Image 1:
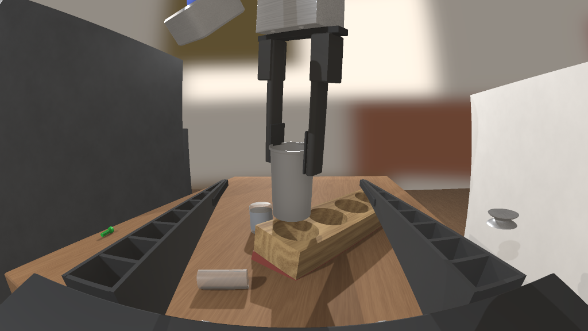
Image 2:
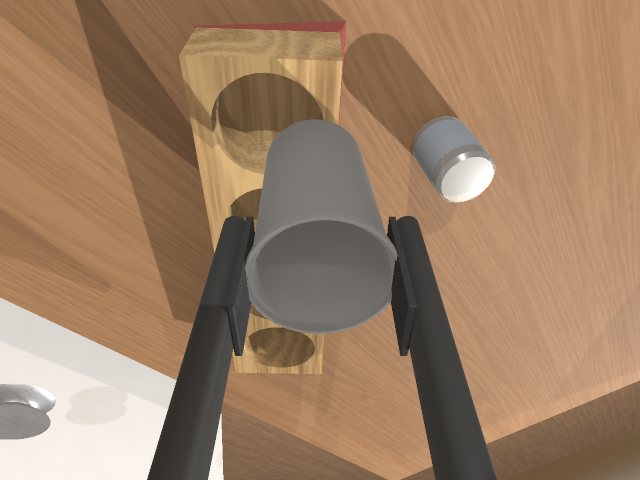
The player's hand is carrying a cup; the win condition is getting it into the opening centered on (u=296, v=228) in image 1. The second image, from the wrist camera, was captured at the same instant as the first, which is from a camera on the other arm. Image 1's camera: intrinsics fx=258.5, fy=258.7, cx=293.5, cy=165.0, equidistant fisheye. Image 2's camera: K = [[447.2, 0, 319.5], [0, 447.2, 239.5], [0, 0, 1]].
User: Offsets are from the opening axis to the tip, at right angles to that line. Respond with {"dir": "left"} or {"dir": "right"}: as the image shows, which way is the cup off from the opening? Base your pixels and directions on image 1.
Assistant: {"dir": "left"}
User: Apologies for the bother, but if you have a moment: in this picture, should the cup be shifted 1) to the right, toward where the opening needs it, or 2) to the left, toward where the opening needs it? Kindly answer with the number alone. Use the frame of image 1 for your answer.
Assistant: 1
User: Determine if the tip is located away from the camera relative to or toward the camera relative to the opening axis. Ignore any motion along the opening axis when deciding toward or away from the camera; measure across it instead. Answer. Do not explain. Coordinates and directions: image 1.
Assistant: Away
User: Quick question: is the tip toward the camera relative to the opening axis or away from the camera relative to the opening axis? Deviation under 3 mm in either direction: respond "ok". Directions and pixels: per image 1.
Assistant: Away
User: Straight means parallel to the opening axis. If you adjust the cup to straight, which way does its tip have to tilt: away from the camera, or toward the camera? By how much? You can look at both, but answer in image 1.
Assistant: Toward the camera, 2.6 degrees
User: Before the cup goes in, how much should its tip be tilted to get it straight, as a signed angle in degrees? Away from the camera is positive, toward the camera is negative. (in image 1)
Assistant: -2.6°
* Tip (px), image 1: (291, 213)
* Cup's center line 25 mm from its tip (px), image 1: (291, 190)
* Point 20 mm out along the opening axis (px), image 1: (298, 210)
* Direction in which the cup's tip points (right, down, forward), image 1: [-0.01, 0.96, 0.28]
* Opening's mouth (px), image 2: (268, 128)
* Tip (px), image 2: (314, 164)
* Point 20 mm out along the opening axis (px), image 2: (263, 155)
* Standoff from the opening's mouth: 0.67 cm
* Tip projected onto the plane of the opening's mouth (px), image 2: (314, 156)
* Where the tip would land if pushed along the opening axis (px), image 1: (291, 218)
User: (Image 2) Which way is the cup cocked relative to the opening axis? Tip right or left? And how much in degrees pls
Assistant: 2.0 degrees left
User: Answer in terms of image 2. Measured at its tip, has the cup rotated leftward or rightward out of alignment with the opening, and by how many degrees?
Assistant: Leftward, 2.0°
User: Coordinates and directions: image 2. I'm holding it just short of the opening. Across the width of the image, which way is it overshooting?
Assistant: To the right.
